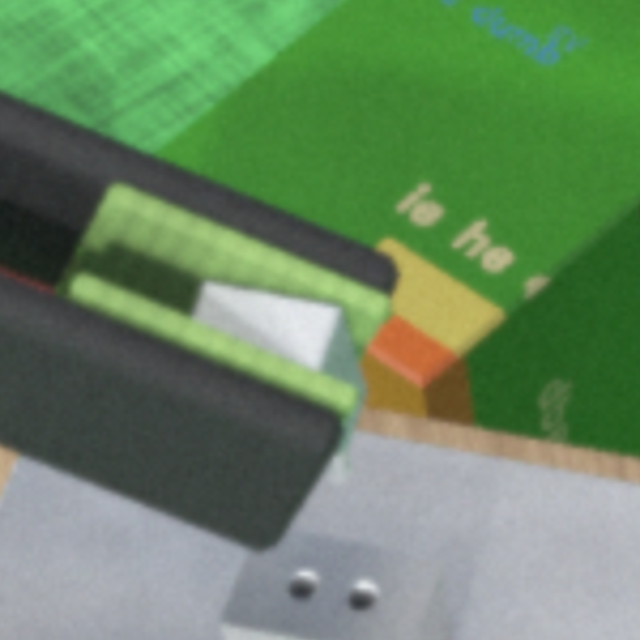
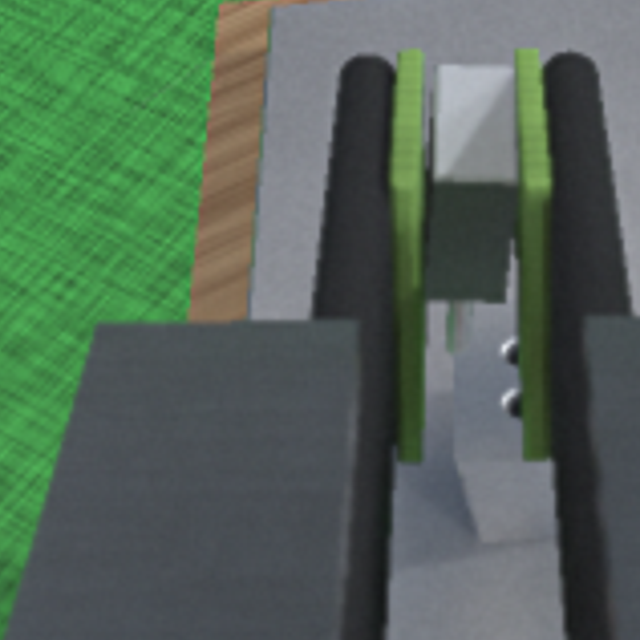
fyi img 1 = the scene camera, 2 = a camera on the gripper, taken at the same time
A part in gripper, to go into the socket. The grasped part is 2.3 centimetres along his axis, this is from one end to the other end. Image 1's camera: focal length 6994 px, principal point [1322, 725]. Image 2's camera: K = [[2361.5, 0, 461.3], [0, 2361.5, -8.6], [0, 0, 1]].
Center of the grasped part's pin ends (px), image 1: [309, 467]
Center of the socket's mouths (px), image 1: [331, 591]
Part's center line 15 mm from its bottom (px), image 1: [278, 377]
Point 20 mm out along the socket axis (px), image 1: [306, 433]
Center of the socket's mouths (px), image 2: [519, 377]
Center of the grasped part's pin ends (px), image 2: [456, 318]
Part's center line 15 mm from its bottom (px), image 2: [469, 194]
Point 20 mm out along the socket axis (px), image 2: [485, 224]
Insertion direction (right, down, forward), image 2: [0.15, 0.70, 0.70]
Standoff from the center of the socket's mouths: 11.2 mm
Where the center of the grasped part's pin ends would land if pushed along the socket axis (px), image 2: [477, 400]
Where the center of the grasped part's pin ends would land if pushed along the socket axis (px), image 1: [323, 554]
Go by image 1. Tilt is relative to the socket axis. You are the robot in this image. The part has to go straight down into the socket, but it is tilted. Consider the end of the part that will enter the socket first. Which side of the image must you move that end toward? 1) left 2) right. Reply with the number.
1
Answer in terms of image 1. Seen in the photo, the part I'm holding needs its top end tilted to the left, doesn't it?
No
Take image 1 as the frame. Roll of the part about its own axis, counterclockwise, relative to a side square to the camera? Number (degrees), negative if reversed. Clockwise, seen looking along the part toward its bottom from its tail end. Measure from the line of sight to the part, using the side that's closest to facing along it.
-33
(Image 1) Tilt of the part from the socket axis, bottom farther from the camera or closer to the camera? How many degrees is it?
11° farther
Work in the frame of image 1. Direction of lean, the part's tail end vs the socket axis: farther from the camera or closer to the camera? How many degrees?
11° closer
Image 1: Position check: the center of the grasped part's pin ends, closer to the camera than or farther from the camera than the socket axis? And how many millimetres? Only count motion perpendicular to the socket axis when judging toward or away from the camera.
4.0 mm farther
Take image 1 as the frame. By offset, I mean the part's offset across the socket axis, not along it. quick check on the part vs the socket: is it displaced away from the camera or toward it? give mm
away from the camera, 4.0 mm
